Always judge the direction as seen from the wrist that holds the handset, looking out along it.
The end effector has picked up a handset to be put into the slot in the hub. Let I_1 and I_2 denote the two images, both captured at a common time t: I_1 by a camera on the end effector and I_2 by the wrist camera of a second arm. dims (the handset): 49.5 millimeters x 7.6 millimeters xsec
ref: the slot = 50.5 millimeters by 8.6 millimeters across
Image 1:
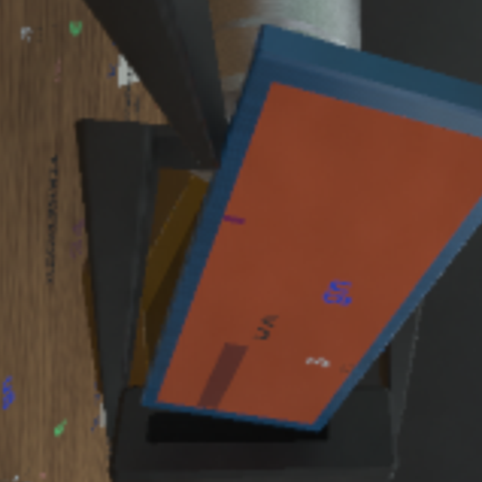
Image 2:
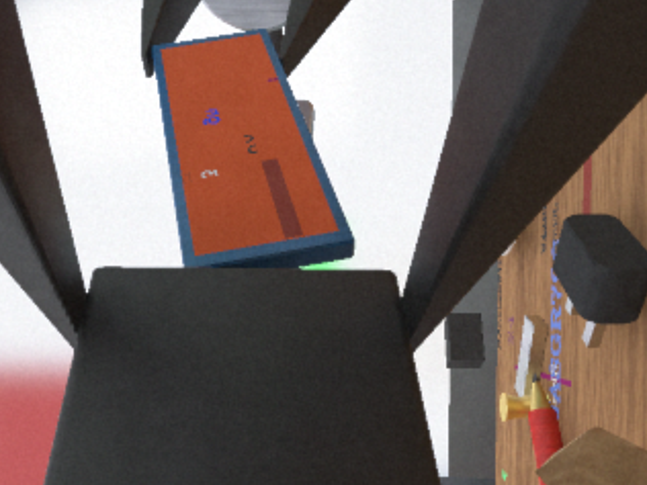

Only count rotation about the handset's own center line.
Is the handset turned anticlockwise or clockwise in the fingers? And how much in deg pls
0°
